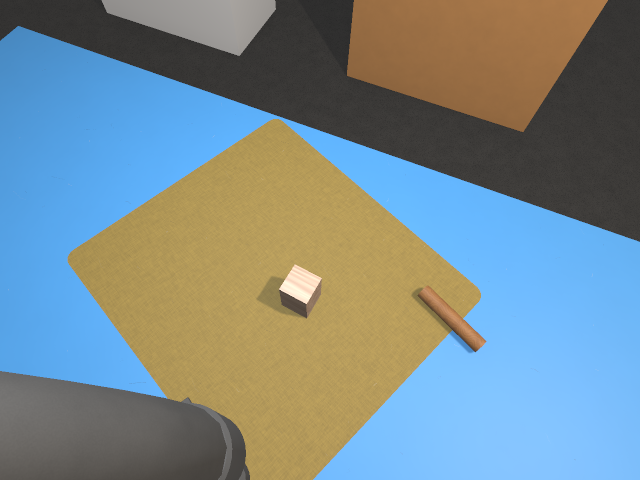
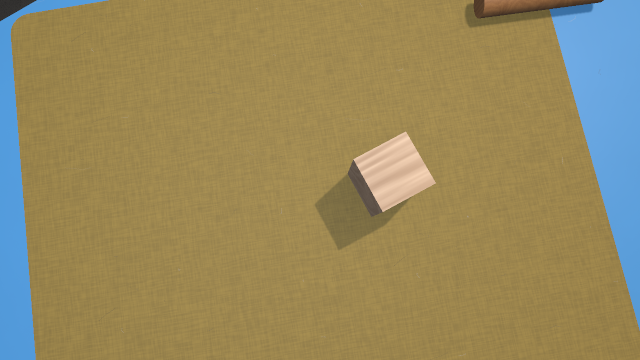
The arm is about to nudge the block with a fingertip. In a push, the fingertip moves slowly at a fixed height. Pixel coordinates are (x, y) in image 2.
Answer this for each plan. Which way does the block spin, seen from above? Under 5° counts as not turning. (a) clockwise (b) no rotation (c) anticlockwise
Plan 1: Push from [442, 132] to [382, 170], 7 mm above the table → c
